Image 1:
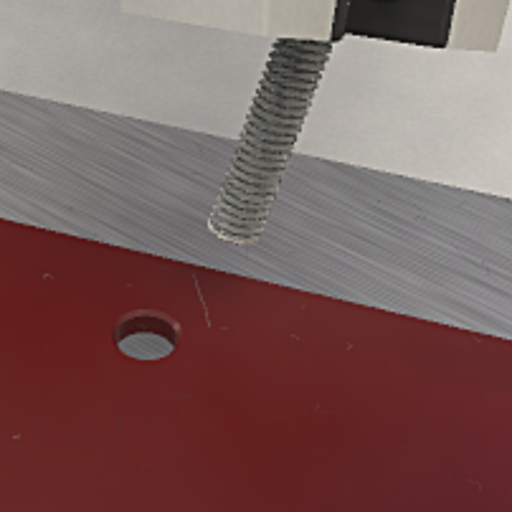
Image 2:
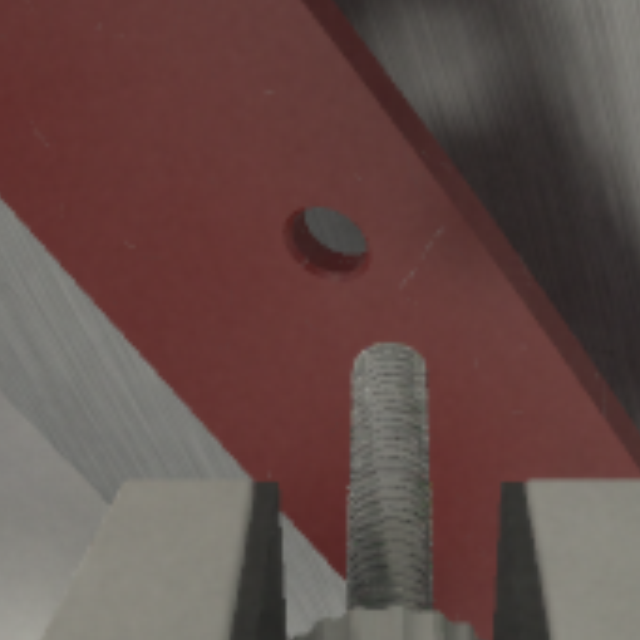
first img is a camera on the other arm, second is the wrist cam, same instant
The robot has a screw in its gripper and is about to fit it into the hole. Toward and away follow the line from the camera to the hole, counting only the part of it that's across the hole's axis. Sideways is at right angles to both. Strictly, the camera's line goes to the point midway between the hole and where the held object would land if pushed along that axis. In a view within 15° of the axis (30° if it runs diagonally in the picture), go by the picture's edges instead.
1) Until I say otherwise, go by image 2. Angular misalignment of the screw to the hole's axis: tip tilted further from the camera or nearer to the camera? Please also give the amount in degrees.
11 degrees further
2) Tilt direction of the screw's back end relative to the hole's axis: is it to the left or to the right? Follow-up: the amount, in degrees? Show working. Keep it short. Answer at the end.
Tip at (389, 369)
20 mm back along its center line: (389, 562)
If it were straight, that would be at (288, 558)
The difference has a component of 86.6 px to the right
At about 14.41 px/mm, that's 86.6 / 14.41 = 6.0 mm
Its back end leans asin(6.0 / 20) = 17° that way, so its tip points to the left
So: 17 degrees right
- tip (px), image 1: (232, 232)
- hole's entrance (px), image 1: (146, 334)
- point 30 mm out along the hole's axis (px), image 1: (158, 111)
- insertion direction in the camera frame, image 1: [-0.02, 0.70, 0.71]
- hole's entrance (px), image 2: (326, 244)
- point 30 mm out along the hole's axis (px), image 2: (167, 494)
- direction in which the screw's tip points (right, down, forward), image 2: [0.00, -0.76, 0.65]
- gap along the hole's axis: 11.3 mm
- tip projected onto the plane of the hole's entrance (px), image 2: (436, 282)
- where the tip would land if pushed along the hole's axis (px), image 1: (223, 307)
